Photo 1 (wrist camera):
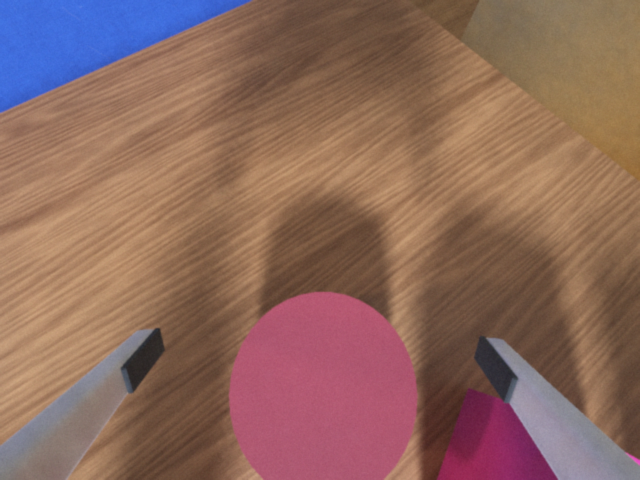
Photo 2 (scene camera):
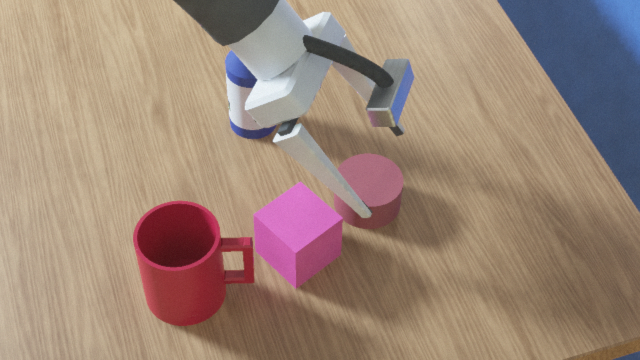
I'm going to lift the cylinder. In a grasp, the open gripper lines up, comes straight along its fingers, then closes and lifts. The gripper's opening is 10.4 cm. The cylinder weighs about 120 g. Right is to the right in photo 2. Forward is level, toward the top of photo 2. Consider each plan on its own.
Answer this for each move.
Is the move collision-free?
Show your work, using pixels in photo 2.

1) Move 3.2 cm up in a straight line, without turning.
Path of the gripper's tip: [385, 173] to [387, 151]
Height above the table: 5.1 cm to 8.3 cm
Nothing is in the way.
Answer: Yes.

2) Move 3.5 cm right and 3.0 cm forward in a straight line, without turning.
Path of the gripper's tip: [385, 173] to [419, 150]
Height above the table: 5.1 cm to 5.1 cm
Nothing is in the way.
Answer: Yes.

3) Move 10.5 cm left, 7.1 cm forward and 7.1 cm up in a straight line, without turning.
Path of the gripper's tip: [385, 173] to [278, 68]
Height above the table: 5.1 cm to 12.2 cm
Nothing is in the way.
Answer: Yes.
